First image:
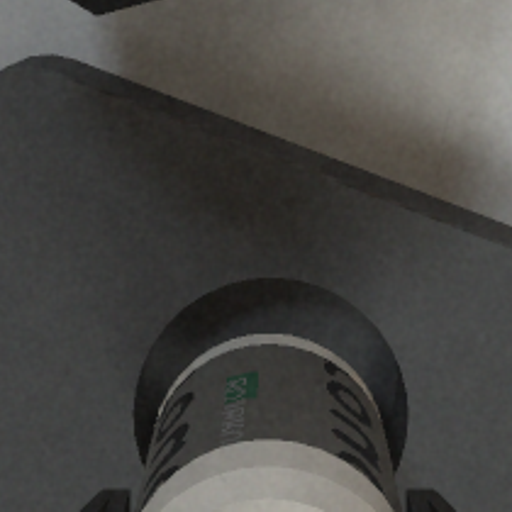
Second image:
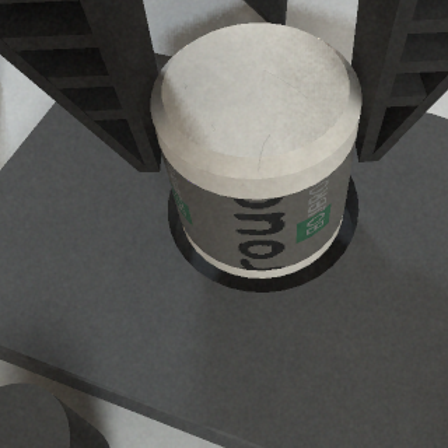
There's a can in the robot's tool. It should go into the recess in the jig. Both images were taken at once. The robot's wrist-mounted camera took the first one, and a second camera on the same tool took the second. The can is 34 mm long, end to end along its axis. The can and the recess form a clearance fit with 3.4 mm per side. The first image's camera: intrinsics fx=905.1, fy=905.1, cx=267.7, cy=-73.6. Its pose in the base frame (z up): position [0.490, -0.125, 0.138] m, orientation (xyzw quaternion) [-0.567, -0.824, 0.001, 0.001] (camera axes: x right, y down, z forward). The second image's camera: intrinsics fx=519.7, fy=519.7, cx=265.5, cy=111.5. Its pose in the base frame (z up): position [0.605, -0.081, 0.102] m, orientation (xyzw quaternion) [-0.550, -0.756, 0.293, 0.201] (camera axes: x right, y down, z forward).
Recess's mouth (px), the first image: (270,415)
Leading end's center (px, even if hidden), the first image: (269,441)
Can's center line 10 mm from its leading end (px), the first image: (268,486)
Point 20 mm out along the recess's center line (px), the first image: (271,507)
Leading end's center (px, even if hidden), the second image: (262,205)
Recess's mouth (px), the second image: (262,199)
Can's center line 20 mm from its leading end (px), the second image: (258,142)
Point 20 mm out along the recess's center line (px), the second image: (260,137)
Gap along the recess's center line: 1.9 mm
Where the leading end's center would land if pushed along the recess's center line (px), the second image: (262,210)
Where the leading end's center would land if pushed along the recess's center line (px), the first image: (269,433)

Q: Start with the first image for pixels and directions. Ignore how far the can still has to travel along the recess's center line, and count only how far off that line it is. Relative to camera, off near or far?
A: Far

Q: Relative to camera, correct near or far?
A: Near
